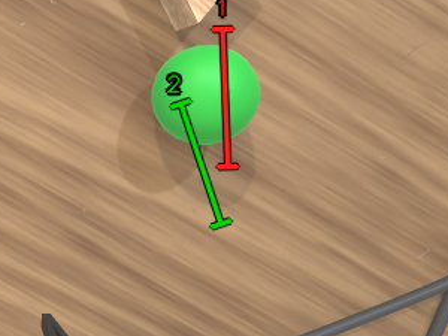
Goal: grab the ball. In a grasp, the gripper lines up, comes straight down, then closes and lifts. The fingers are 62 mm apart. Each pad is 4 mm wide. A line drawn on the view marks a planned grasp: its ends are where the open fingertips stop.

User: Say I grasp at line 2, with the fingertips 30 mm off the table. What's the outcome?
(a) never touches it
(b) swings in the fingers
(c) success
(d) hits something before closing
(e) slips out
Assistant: d
